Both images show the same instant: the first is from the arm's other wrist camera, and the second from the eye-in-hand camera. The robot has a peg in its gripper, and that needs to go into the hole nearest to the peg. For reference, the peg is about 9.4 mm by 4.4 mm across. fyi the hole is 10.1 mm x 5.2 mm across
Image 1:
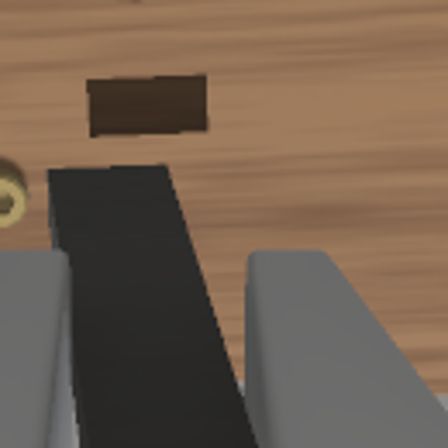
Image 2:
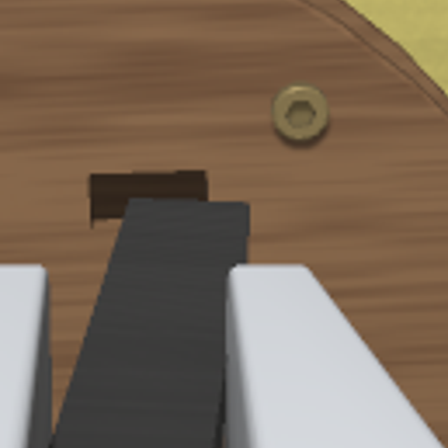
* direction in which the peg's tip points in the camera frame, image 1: [-0.11, -0.34, 0.94]
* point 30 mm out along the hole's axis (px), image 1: [145, 240]
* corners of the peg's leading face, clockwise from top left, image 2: [129, 197], [249, 202], [248, 255], [129, 250]
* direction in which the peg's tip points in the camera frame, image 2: [0.11, -0.32, 0.94]
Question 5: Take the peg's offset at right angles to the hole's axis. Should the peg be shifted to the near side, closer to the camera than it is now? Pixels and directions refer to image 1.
Yes
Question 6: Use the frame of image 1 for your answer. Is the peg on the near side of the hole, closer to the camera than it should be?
No
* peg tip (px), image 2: [189, 226]
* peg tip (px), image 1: [107, 192]
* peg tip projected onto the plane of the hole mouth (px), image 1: [111, 137]
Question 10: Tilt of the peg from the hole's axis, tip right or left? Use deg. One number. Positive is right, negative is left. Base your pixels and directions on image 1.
-6.2
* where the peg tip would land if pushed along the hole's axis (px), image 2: [185, 169]
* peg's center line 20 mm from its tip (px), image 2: [165, 331]
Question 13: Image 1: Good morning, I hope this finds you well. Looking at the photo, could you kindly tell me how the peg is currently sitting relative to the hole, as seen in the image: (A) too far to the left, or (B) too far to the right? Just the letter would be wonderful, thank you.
A
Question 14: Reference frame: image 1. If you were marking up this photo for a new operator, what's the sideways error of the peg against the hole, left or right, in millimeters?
Left, 3 mm
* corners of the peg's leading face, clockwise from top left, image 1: [47, 168], [166, 164], [166, 216], [48, 221]
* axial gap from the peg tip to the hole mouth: 13 mm
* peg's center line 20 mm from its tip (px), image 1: [131, 297]
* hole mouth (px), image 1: [147, 106]
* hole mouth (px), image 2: [148, 200]
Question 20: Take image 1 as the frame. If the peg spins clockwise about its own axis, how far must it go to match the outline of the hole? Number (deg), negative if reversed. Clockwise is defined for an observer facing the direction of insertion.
-2.5
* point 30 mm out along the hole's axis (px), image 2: [151, 350]
